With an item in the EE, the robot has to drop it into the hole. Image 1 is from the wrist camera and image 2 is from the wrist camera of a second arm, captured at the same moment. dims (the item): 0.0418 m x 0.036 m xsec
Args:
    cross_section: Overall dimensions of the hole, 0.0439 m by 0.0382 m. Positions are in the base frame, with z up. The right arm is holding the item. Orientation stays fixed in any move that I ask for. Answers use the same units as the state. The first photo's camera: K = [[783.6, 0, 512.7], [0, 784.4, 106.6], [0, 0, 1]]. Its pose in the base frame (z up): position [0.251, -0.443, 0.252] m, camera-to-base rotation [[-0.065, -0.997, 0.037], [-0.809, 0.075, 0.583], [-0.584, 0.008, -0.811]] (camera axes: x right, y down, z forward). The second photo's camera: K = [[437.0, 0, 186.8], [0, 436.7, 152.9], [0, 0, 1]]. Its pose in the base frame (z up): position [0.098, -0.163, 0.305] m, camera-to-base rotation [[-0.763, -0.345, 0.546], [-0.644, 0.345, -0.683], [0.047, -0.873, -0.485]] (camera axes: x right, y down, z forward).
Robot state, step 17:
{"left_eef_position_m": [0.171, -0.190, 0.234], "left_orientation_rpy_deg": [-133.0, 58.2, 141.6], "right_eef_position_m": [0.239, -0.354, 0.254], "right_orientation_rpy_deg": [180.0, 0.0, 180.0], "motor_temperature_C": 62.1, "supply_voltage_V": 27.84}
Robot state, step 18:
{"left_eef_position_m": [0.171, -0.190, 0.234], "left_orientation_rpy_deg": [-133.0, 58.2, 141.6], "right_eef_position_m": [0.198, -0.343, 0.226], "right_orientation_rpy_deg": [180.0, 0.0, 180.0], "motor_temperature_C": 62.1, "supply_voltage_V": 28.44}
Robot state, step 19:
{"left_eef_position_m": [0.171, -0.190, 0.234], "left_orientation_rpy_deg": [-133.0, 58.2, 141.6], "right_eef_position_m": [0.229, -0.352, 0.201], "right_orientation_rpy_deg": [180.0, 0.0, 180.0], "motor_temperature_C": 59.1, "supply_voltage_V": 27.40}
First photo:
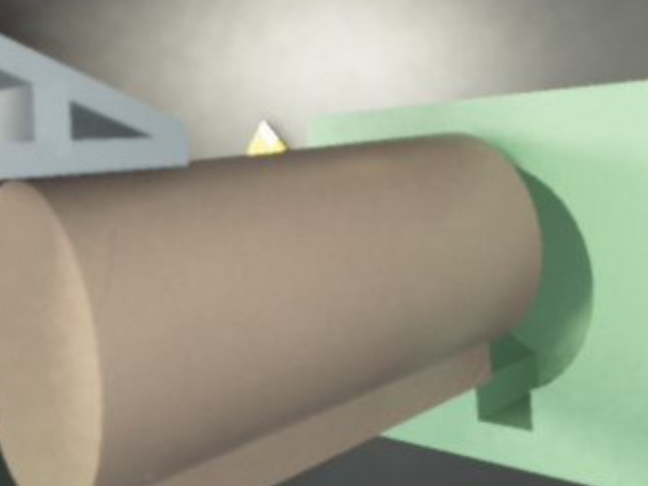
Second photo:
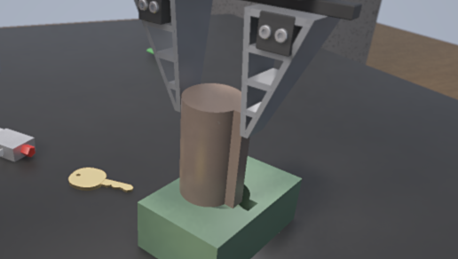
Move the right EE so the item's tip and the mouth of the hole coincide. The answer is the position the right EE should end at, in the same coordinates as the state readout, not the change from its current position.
[0.222, -0.358, 0.199]

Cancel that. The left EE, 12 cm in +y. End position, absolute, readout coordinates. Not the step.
[0.171, -0.070, 0.234]
